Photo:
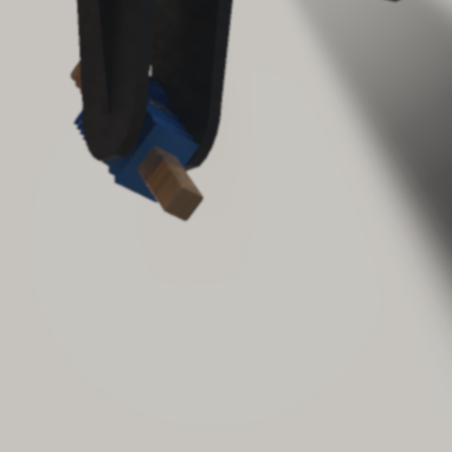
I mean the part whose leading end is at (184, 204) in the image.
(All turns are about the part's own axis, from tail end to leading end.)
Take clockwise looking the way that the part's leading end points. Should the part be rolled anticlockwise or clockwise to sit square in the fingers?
clockwise
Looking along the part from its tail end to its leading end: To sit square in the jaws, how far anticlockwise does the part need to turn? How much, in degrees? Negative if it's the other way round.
-17
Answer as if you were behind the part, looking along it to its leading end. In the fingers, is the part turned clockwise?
no
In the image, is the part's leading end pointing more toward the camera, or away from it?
toward
